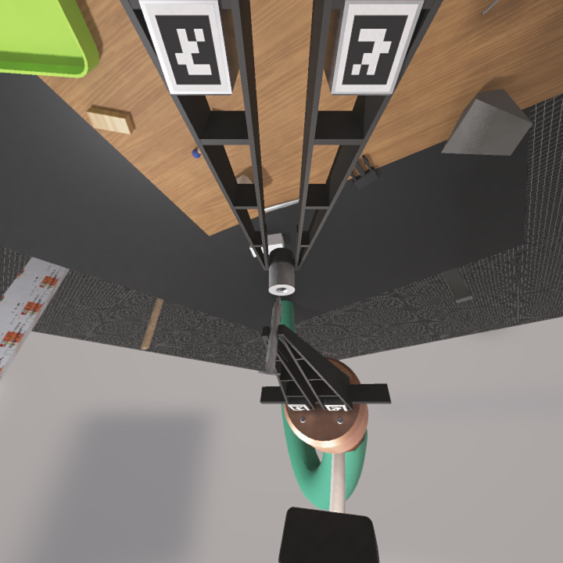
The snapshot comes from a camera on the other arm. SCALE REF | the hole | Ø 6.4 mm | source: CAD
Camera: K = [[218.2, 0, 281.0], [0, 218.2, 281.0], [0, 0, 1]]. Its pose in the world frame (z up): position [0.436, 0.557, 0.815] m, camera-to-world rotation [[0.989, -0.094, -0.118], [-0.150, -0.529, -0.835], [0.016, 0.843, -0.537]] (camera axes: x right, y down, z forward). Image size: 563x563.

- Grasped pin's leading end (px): (279, 295)
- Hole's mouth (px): (281, 290)
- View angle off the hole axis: 65°
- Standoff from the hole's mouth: 6.4 mm
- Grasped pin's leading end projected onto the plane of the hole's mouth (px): (279, 286)
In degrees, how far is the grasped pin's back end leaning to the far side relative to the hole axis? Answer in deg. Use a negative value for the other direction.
7
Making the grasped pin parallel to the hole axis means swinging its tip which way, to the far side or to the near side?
Far side
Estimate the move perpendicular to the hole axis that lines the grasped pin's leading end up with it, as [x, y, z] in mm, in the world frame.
[0.9, -5.9, -0.5]
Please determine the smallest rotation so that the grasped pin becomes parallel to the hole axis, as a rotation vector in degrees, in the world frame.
[-5, 8, 1]
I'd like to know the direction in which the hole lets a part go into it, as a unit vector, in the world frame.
[0.02, 0.09, -1.00]
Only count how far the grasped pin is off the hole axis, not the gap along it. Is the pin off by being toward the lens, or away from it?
Toward the lens, 5.7 mm.
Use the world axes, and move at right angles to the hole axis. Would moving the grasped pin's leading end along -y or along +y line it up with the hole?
-y
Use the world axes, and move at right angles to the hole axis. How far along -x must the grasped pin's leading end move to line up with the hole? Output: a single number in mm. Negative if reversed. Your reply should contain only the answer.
-0.9
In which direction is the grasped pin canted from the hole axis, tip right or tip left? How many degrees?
7° right
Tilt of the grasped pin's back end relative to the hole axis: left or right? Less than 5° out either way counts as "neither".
Left
